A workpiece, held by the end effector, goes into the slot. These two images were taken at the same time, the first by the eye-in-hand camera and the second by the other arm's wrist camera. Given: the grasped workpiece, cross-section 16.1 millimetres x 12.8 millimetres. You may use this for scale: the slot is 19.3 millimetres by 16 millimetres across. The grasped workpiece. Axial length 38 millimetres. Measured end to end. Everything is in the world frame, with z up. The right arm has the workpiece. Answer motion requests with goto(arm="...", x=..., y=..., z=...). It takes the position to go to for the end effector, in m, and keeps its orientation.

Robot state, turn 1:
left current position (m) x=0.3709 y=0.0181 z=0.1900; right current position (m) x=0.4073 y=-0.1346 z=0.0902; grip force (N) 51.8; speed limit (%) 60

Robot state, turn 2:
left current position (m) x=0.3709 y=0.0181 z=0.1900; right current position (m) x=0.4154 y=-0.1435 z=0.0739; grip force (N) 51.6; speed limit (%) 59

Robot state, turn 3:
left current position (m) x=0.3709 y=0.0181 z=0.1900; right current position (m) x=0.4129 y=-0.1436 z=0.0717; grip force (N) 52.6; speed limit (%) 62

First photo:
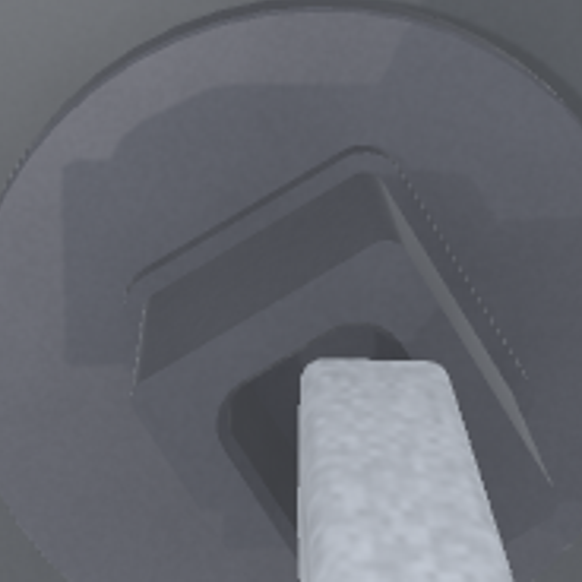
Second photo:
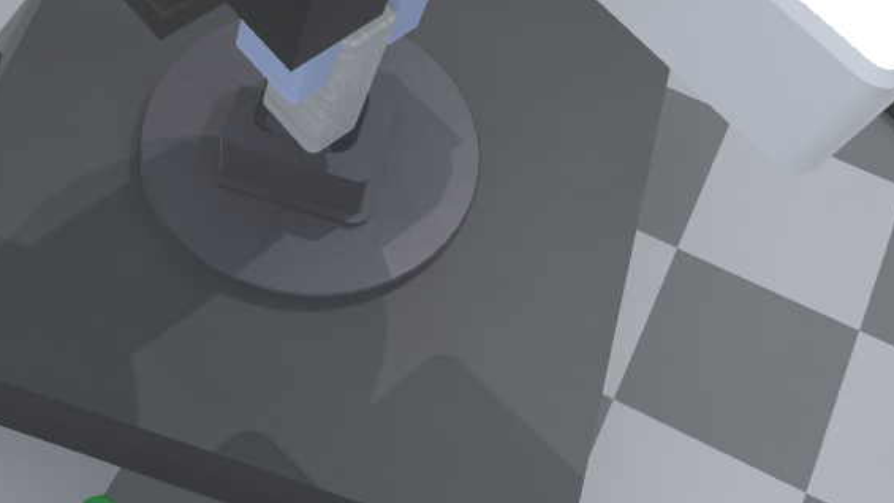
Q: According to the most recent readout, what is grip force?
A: 52.6 N

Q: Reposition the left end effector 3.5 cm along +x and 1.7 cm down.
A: goto(arm="left", x=0.4059, y=0.0181, z=0.1730)
